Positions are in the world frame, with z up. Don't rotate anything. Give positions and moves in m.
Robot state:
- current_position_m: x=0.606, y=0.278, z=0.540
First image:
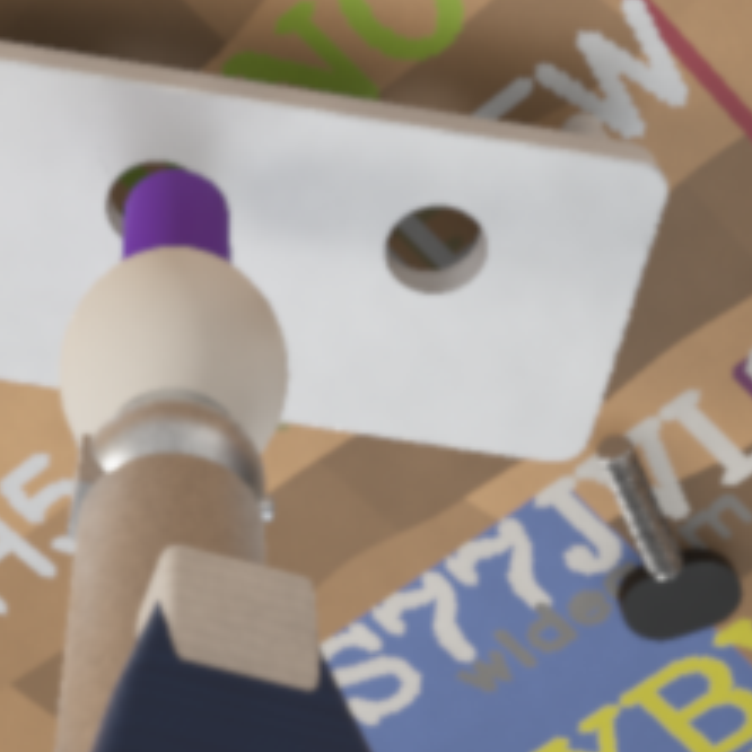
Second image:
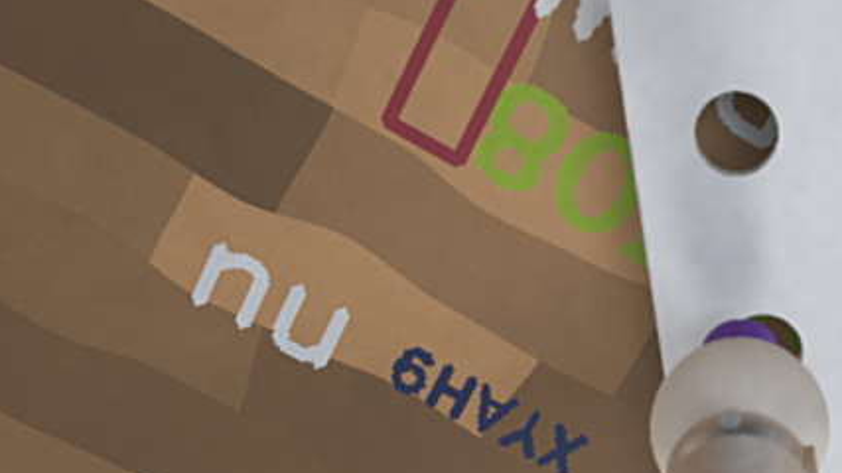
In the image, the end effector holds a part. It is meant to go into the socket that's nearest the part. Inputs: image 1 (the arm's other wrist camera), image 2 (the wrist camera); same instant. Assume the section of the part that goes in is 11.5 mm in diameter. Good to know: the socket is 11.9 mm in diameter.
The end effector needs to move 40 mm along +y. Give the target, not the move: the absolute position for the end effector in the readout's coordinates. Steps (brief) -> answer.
Now at x=0.606, y=0.278, z=0.540
Move by x=0.000, y=0.040, z=0.000
x: 0.606 + 0.000 = 0.606
y: 0.278 + 0.040 = 0.318
z: 0.540 + 0.000 = 0.540
So: x=0.606, y=0.318, z=0.540
